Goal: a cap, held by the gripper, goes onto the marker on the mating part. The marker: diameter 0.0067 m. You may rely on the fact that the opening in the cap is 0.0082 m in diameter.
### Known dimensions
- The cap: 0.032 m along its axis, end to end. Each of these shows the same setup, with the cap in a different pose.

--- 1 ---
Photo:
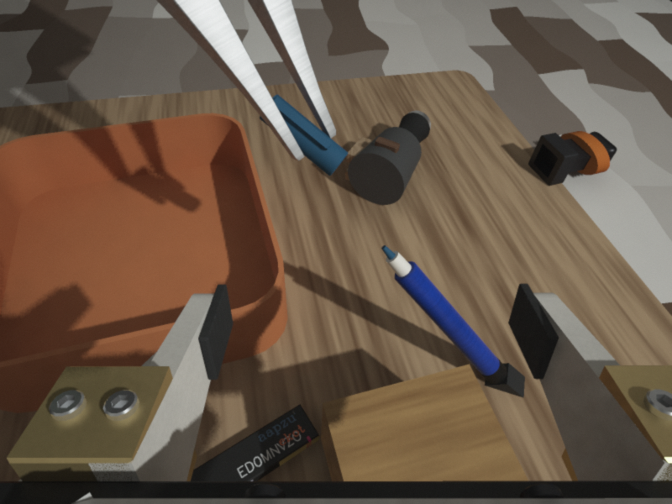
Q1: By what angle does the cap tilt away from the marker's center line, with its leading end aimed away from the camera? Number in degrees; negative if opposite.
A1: -18.8
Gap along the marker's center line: 37 mm

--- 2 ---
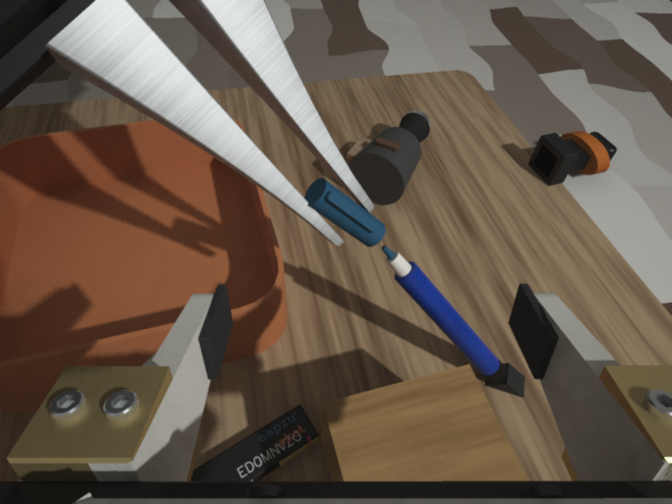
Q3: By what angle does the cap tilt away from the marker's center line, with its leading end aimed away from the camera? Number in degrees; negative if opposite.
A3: 12.0
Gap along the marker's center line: 8 mm

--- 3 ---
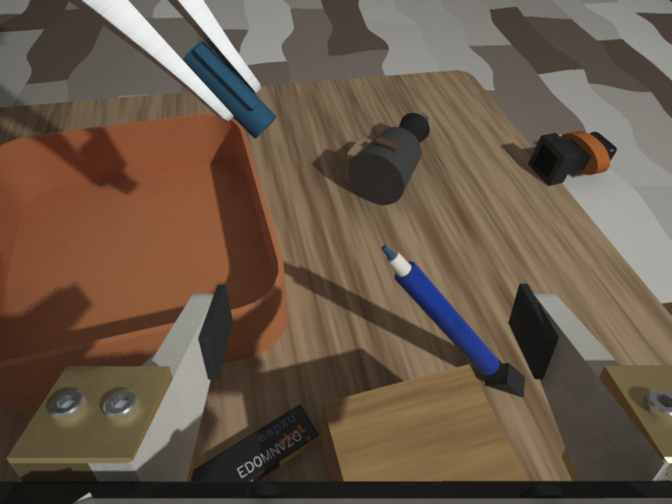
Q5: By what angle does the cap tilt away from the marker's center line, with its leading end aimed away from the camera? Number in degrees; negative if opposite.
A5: -10.8
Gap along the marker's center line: 63 mm

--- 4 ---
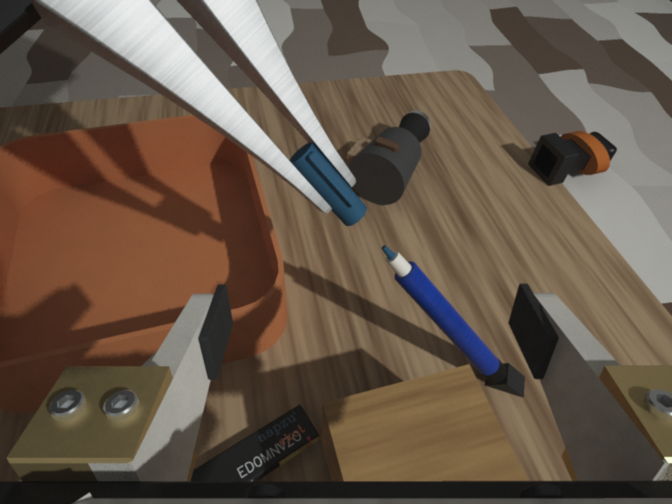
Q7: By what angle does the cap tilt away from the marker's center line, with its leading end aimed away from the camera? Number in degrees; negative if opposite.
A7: 0.0
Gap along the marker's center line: 18 mm

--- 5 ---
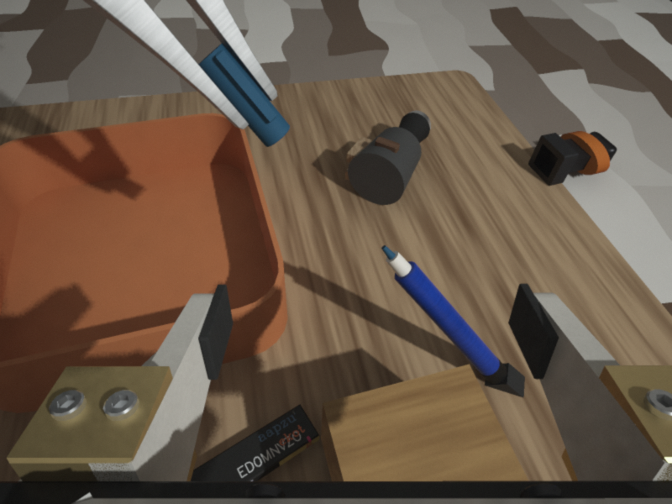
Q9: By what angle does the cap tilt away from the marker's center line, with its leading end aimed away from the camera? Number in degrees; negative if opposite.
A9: 3.0
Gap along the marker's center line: 59 mm

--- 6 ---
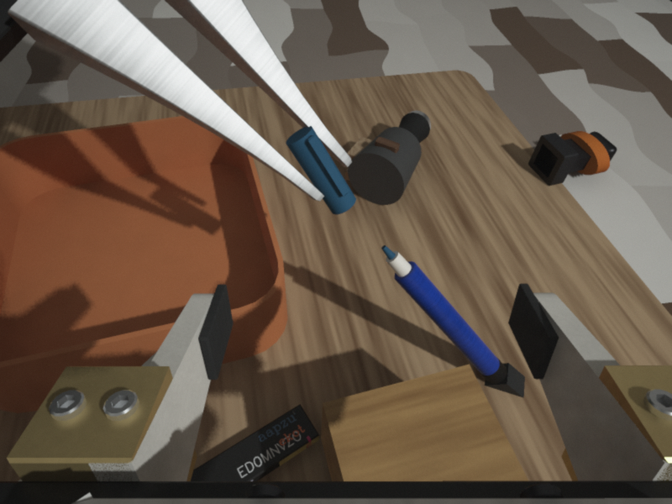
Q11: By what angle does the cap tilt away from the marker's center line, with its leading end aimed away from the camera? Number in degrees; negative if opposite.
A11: 4.3
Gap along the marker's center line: 23 mm

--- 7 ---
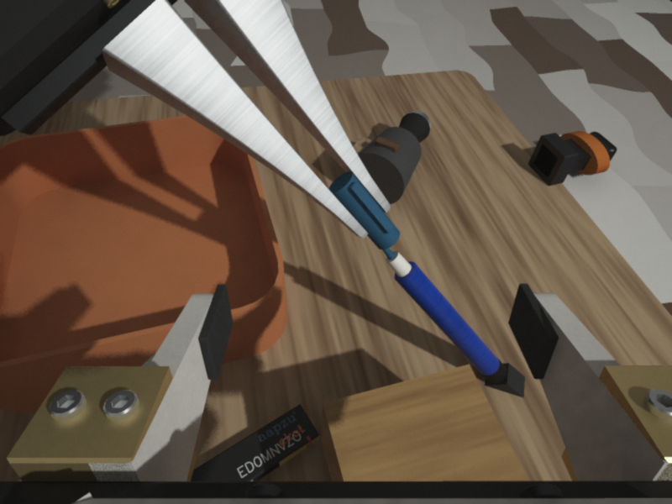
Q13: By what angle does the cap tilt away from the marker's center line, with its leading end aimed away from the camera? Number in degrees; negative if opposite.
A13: 3.1
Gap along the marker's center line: 0 mm
